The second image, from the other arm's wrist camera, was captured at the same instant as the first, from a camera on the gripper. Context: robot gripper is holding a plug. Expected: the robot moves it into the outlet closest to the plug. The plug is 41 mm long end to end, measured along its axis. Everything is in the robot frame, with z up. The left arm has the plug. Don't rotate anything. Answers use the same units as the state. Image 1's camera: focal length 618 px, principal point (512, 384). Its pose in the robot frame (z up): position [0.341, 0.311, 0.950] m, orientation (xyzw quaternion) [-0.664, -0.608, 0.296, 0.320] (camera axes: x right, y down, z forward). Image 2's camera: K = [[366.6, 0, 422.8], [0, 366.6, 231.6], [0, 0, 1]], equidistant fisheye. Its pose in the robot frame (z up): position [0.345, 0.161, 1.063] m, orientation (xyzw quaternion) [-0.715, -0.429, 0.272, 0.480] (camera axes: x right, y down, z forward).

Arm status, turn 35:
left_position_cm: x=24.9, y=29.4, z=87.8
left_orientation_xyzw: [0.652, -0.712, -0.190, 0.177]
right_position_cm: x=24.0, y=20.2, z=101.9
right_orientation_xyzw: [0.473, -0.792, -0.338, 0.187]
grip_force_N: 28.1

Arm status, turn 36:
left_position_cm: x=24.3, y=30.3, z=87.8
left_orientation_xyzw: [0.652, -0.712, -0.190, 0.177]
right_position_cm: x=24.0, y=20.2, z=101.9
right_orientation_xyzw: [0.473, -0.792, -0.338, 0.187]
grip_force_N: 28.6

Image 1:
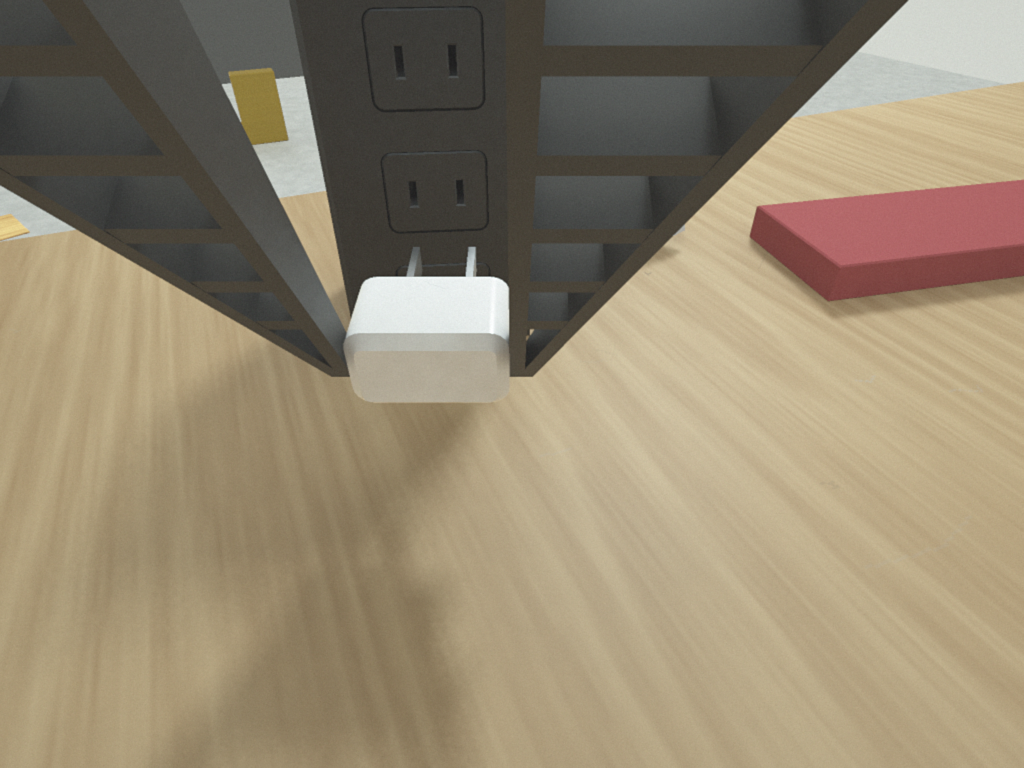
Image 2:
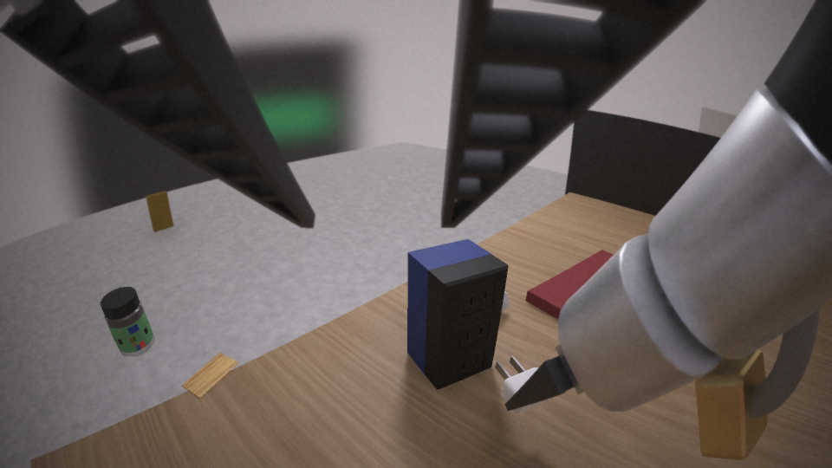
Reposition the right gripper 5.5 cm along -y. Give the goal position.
x=24.0, y=14.7, z=101.9
